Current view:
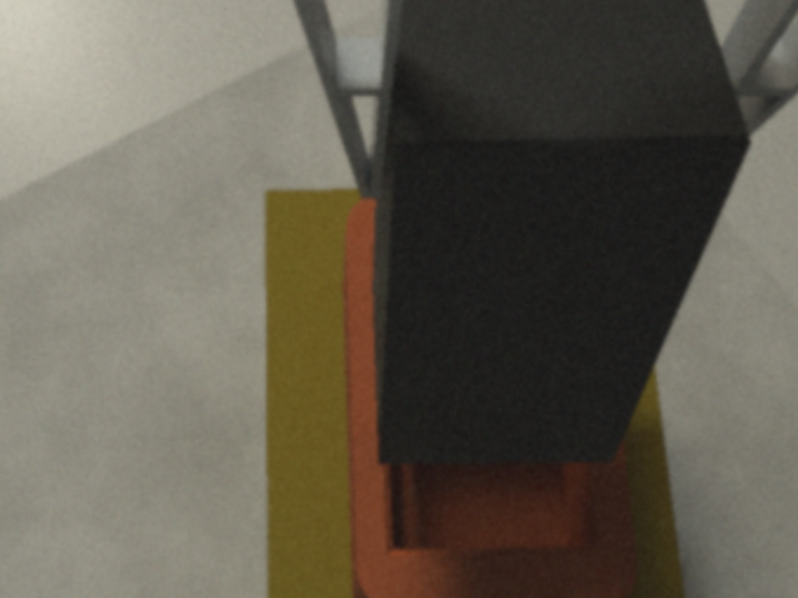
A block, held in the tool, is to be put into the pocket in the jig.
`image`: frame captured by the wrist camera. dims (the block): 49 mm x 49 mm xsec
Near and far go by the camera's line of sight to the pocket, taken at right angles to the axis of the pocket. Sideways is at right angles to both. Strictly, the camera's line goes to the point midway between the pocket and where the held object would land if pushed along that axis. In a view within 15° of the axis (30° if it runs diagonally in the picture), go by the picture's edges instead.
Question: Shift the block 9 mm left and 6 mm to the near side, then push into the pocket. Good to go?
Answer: Not yet. That move goes the wrong way. Tilt the block's top 8 deg right and 12 deg to the near side, pivoting on its leading end. Shift the block 9 mm right and 6 mm to the near side. Then slide it straight in.
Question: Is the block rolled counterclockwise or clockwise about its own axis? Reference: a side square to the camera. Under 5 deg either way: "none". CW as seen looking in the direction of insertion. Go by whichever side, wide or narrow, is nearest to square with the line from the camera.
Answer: Counterclockwise
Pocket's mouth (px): x=489, y=447
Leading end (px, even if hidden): x=484, y=371
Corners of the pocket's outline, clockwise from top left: x=385, y=356, x=580, y=352, x=600, y=544, x=393, y=548
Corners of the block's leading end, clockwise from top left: x=375, y=291, x=577, y=288, x=608, y=460, x=381, y=463
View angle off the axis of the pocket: 20 deg
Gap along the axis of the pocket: 27 mm
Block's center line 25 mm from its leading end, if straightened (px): x=505, y=323
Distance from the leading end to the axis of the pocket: 10 mm
